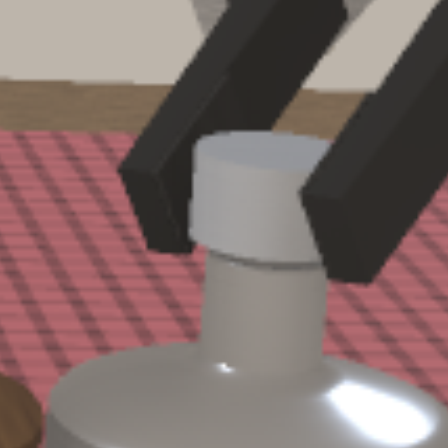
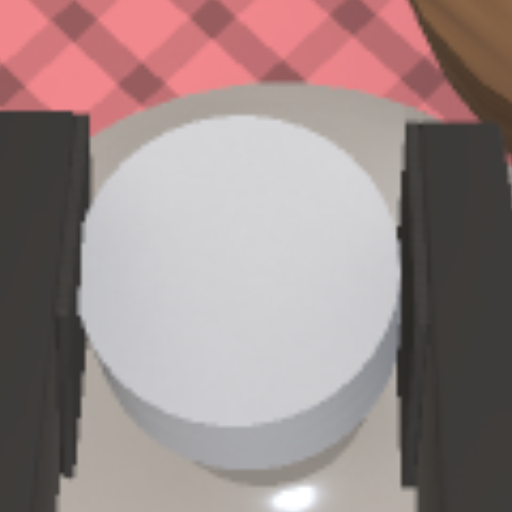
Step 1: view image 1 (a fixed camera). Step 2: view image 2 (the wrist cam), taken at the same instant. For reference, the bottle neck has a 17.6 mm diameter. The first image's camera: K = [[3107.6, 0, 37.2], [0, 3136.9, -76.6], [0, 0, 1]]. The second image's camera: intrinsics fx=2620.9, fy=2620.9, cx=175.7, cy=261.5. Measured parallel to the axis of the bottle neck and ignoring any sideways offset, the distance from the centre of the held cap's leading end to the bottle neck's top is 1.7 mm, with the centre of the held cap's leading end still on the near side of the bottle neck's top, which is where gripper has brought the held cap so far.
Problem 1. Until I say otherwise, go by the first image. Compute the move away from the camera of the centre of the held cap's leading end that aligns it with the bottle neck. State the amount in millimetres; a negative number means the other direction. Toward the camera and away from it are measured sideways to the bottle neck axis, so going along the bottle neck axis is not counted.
0
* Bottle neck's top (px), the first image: (268,252)
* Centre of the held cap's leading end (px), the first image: (269,240)
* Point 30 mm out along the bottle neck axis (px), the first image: (286,44)
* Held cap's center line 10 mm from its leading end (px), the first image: (275,171)
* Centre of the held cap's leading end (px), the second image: (248,321)
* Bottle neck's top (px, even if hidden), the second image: (250,327)
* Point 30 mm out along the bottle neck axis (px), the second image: (216,193)
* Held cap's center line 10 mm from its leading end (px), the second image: (239,281)
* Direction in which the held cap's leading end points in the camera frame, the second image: [0.09, 0.31, 0.95]
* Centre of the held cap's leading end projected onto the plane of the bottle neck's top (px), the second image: (250,328)
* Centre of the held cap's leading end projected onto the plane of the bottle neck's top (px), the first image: (268,252)
